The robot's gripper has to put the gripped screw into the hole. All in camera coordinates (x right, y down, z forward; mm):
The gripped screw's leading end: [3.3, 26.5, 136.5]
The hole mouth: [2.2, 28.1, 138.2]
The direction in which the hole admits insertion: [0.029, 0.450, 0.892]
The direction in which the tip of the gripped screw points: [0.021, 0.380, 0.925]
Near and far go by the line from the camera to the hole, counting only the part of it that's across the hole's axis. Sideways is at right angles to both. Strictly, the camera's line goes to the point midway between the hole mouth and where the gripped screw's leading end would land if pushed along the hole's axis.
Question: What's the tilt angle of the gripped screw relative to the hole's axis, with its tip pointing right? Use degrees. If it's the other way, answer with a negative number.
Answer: 0
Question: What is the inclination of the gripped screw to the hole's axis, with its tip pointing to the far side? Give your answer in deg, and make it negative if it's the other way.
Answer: +4
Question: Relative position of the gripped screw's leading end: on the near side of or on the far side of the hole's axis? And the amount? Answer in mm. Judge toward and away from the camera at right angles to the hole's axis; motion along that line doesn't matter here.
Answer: 1 mm to the far side
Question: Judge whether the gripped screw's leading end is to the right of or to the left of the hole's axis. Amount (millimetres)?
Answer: 1 mm right
